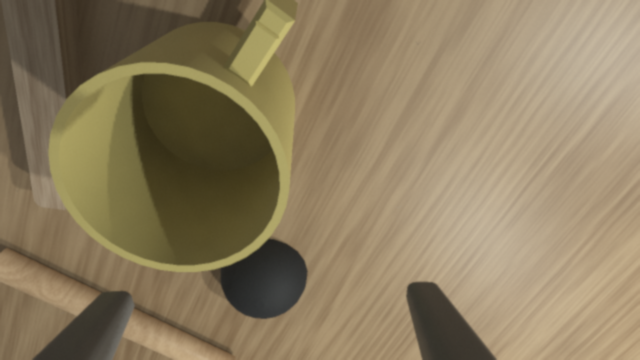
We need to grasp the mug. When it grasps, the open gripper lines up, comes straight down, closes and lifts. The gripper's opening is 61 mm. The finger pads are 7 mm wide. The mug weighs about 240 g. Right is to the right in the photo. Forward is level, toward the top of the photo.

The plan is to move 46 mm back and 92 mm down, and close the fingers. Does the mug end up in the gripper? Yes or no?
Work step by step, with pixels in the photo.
Open fingertips: (224, 233) and (356, 229)
Their height above the table: 66 mm
Way in: a finger hits the mug at (202, 263).
Answer: No

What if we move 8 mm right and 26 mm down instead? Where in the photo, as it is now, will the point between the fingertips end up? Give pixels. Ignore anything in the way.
(306, 229)

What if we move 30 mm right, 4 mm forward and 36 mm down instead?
(379, 197)
